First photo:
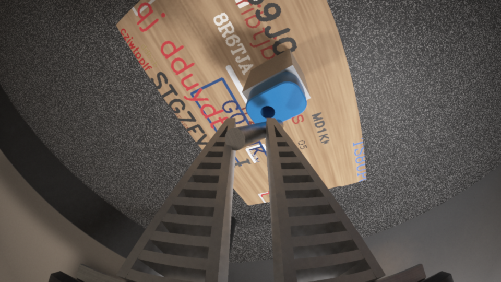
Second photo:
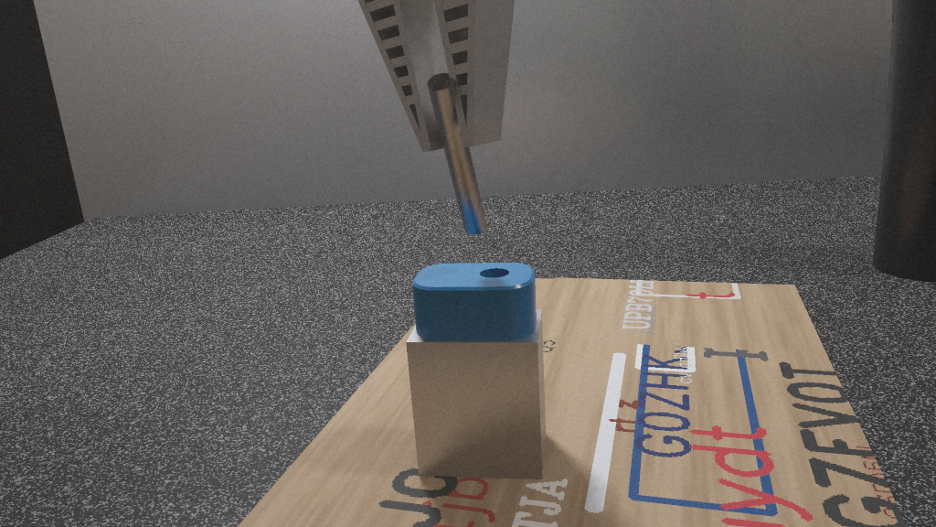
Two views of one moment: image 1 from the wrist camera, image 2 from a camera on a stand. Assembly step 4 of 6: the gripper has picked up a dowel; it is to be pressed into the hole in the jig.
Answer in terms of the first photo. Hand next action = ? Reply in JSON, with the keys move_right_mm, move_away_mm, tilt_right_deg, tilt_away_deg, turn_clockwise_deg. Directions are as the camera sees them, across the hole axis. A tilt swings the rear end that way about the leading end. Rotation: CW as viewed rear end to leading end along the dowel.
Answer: {"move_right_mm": -8.0, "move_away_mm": 0.8, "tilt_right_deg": 15, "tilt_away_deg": 29, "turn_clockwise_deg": 0}
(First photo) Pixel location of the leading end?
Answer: [277, 125]
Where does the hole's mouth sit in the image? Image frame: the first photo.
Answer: [267, 112]
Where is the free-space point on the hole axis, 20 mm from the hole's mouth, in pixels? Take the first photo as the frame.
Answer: [266, 127]
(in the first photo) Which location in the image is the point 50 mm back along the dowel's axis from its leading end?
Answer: [251, 133]
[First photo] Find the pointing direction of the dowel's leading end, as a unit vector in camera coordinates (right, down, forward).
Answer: [0.37, -0.14, 0.92]
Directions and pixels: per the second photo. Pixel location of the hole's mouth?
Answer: [494, 272]
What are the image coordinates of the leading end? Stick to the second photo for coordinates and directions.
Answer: [475, 225]
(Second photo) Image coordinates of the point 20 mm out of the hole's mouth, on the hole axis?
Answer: [491, 223]
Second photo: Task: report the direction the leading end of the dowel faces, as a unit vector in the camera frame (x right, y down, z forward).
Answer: [0.17, 0.64, 0.75]
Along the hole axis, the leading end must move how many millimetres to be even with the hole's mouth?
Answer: 18.1 mm
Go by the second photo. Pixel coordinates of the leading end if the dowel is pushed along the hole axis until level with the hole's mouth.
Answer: [477, 270]
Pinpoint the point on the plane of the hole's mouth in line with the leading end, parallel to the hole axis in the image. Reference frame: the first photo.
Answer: [278, 112]
